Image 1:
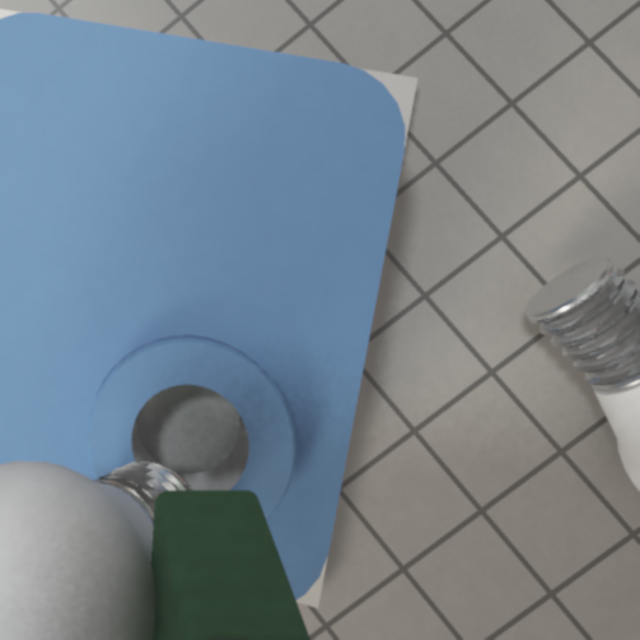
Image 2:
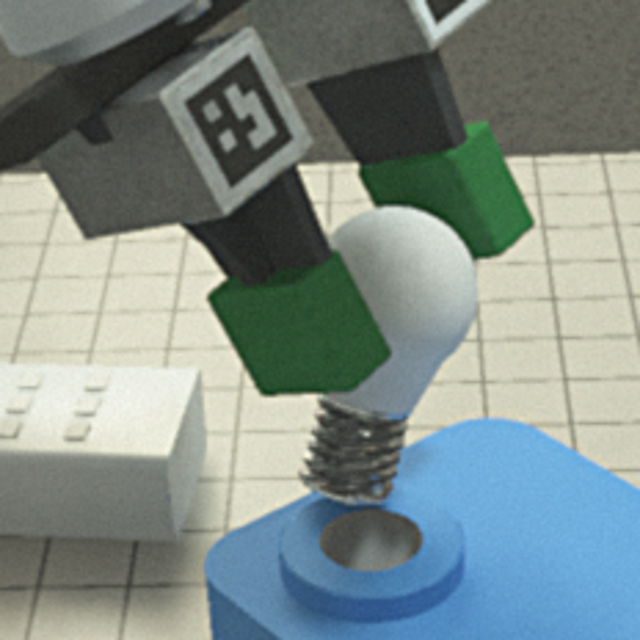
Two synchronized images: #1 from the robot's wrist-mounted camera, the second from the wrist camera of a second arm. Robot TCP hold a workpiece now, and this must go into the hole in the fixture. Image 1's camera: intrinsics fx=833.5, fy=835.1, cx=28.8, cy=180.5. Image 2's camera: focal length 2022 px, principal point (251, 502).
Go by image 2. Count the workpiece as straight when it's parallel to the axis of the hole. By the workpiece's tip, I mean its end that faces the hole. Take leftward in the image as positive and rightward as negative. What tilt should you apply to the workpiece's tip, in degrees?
-16°
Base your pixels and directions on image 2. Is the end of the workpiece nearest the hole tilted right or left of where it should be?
left
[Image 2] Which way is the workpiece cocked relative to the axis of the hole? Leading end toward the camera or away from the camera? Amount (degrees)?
Toward, 17°
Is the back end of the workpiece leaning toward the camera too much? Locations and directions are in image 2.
No
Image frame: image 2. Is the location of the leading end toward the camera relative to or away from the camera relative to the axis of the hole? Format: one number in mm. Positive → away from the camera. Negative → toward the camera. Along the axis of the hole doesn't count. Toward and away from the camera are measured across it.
9
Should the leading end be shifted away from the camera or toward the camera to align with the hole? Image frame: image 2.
Toward
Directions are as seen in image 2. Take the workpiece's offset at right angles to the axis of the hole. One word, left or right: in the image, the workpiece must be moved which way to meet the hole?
right
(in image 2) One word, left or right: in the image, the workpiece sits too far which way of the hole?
left
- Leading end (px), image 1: (153, 517)
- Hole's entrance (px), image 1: (189, 443)
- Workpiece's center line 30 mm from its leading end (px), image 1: (23, 597)
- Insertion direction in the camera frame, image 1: [0.16, 0.08, 0.98]
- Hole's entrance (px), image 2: (371, 539)
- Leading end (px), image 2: (344, 488)
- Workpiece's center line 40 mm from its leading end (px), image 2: (410, 217)
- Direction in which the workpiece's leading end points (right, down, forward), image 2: [-0.21, 0.92, 0.32]
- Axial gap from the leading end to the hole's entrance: 3 mm
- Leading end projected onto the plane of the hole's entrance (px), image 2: (344, 503)
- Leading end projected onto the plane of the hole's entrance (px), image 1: (153, 511)
